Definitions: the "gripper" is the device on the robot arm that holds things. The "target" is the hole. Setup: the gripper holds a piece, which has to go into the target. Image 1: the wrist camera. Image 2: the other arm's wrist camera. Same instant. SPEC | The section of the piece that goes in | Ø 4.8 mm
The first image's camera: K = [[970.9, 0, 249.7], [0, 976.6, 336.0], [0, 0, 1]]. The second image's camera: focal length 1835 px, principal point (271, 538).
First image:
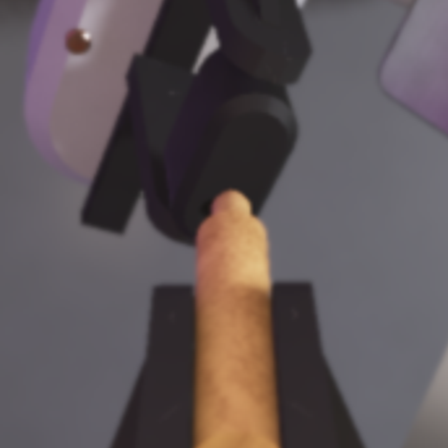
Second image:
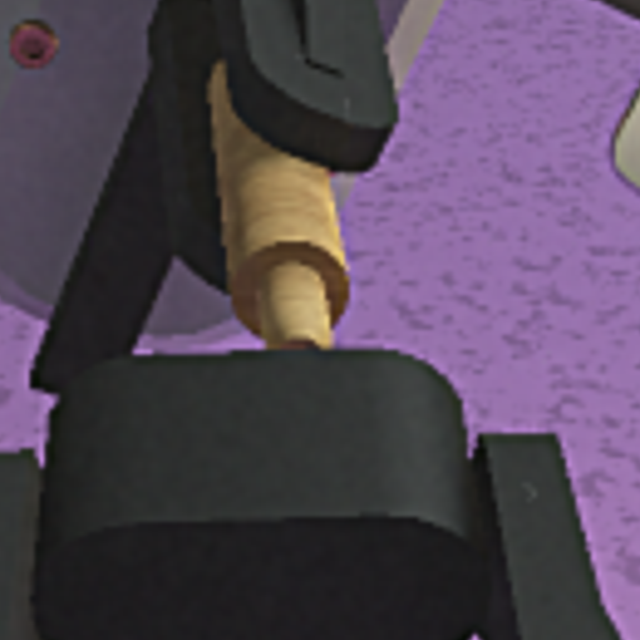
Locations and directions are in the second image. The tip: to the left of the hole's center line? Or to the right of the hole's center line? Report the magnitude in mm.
right, 9.2 mm

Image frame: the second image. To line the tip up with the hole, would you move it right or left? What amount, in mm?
left, 9.2 mm
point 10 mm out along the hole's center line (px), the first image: (224, 256)
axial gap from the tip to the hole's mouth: 10.5 mm
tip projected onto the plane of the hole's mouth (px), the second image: (306, 456)
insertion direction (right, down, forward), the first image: [-0.14, -0.68, 0.72]

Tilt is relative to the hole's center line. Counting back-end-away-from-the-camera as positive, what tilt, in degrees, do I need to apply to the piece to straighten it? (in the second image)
-5.7 degrees
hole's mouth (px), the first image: (216, 212)
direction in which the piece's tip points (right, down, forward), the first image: [-0.03, -0.69, 0.73]
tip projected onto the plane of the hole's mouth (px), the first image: (221, 155)
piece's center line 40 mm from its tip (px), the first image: (236, 435)
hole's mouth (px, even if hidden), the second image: (158, 424)

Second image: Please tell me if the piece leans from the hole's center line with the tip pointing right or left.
right

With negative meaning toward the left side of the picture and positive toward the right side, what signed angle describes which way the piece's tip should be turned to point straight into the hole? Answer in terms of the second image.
-2.3°
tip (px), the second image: (299, 355)
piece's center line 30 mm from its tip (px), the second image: (269, 158)
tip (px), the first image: (230, 199)
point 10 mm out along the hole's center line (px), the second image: (161, 327)

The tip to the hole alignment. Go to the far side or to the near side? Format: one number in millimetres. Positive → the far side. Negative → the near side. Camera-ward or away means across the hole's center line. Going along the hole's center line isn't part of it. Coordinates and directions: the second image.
-2.9

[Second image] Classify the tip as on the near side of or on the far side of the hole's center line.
far side
